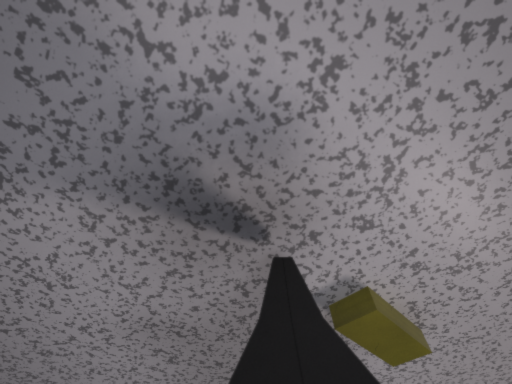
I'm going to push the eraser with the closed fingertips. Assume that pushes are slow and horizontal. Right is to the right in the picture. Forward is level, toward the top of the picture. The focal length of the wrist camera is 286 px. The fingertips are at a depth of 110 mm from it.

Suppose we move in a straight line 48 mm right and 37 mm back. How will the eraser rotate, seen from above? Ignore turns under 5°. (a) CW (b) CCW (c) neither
a

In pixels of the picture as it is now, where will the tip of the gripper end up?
(382, 313)

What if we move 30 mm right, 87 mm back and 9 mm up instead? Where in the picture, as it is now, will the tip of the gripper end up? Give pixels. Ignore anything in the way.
(330, 382)
